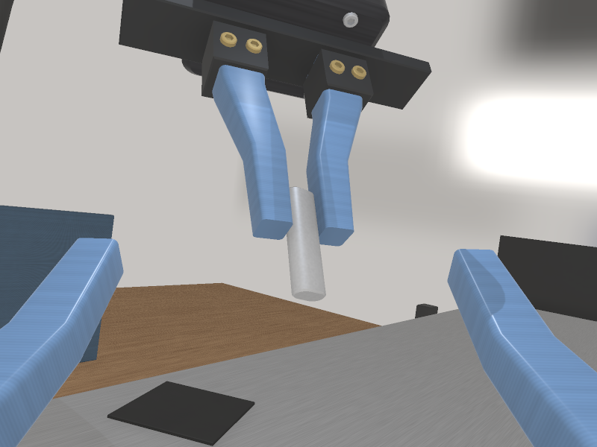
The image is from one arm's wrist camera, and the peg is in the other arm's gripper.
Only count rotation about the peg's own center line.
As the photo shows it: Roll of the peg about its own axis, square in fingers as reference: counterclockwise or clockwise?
clockwise
